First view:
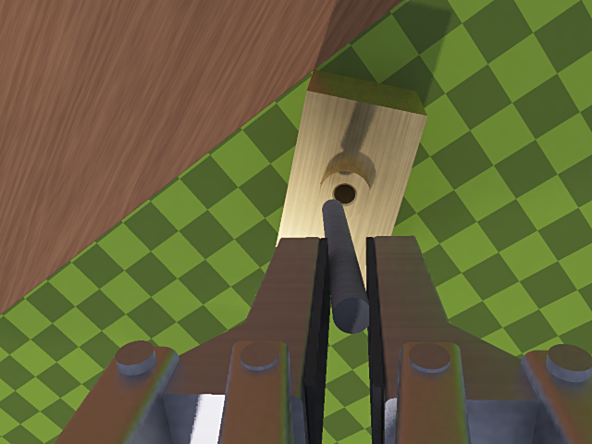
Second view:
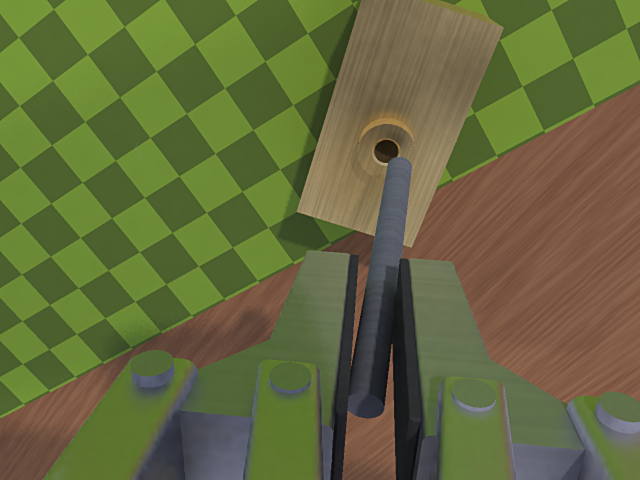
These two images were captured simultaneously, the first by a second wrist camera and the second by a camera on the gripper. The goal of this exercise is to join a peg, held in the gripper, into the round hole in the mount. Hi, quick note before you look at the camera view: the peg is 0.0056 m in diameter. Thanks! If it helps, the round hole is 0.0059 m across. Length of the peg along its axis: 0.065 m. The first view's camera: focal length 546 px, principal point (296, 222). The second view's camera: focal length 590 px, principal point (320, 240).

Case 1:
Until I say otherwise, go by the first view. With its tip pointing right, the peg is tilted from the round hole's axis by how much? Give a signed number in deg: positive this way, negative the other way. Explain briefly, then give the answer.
Tip at (332, 209)
50 mm back along its center line: (345, 277)
If it were straight, that would be at (323, 330)
The difference has a component of 19.1 px right
At about 5.86 px/mm, that's 19.1 / 5.86 = 3.3 mm
Its rear end leans asin(3.3 / 50) = 4° that way, so its tip points left
=> -4
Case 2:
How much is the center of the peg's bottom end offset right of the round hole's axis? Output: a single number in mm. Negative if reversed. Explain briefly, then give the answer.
Tip at (332, 209), round hole at (344, 194)
Gap along the axis ≈ 9.9 mm
Pushed straight in, it lands at (333, 194)
Its miss has a component of 10.8 px left
Scale that way ≈ 3.68 px/mm
Offset = 10.8 / 3.68 = 2.9 mm
=> -2.9
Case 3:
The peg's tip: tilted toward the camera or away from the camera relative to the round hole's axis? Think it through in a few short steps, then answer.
Tip at (332, 209)
50 mm back along its center line: (345, 277)
If it were straight, that would be at (323, 330)
The difference has a component of 49.6 px toward the camera
At about 4.84 px/mm, that's 49.6 / 4.84 = 10.2 mm
Its rear end leans asin(10.2 / 50) = 12° that way, so its tip points away from the camera
=> away
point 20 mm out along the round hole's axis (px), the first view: (343, 228)
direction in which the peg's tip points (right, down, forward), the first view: [0.02, -0.25, 0.97]
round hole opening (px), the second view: (386, 152)
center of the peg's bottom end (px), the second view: (399, 167)
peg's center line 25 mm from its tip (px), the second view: (389, 233)
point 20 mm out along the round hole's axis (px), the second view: (386, 181)
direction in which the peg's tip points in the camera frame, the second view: [0.18, -0.60, 0.78]
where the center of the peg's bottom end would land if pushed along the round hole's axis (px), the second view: (398, 154)
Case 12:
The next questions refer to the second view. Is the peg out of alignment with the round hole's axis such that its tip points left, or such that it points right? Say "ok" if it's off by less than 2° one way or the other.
right
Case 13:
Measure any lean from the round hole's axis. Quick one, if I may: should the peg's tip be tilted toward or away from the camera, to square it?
Away
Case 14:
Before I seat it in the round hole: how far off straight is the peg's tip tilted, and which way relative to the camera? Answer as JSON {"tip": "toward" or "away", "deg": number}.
{"tip": "toward", "deg": 11}
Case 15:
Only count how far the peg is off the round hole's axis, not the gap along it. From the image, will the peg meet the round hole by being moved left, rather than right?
Yes
